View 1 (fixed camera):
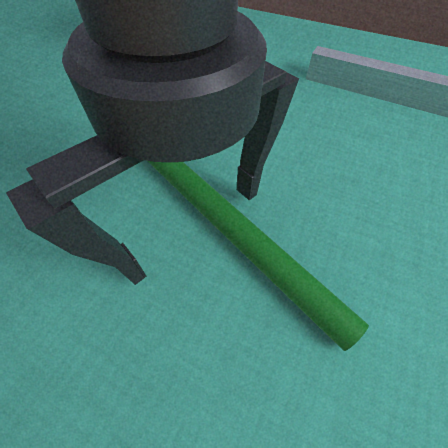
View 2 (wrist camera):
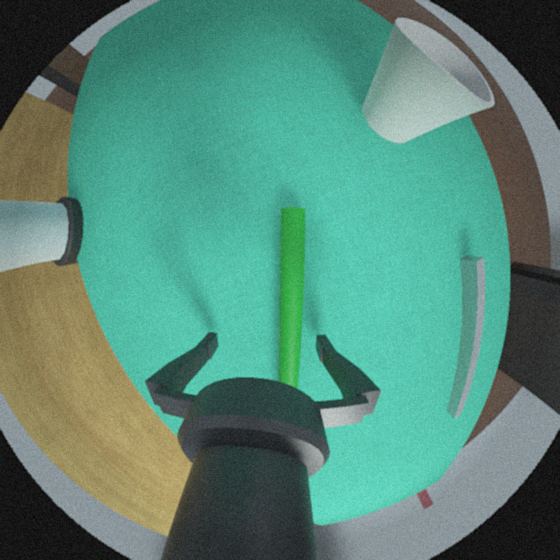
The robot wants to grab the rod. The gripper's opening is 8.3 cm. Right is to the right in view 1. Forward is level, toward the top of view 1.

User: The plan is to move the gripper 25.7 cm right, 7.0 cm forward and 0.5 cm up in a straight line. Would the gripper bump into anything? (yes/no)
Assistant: yes
